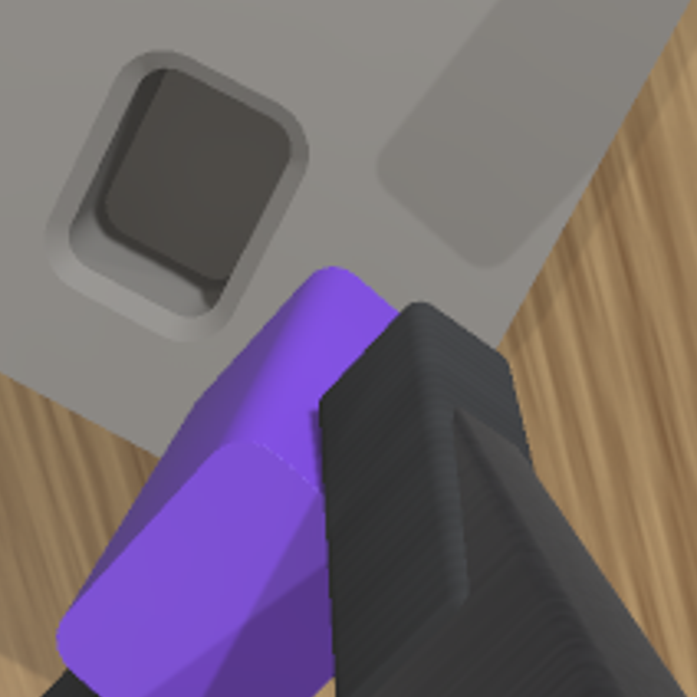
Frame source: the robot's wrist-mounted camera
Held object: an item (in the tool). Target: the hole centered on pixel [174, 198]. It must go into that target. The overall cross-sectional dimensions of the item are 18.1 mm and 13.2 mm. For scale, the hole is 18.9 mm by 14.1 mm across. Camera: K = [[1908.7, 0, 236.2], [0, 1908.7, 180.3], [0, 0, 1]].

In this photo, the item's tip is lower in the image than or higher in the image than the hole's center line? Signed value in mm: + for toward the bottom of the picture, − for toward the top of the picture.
11

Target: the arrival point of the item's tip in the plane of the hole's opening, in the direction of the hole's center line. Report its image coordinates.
(344, 337)

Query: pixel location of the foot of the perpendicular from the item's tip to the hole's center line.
(129, 243)

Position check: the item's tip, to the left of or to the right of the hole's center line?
Right

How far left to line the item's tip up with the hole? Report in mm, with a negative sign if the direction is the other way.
14

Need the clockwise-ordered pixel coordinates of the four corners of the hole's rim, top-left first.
(147, 58), (300, 137), (200, 334), (52, 256)

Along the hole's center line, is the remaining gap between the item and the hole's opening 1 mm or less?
No

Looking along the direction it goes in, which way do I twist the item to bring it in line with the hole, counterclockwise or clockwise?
Twist it 13.9° counterclockwise.

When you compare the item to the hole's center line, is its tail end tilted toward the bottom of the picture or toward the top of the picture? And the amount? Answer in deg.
0.9 deg down

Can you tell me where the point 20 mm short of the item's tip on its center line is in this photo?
(276, 498)

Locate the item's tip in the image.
(318, 398)

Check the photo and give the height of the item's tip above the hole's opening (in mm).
16

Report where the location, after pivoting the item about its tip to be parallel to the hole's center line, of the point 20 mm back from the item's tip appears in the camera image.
(278, 493)

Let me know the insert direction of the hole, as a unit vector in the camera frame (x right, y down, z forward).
[0.17, -0.20, 0.97]

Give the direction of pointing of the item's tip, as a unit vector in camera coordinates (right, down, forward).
[0.18, -0.21, 0.96]

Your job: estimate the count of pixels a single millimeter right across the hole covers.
11.9
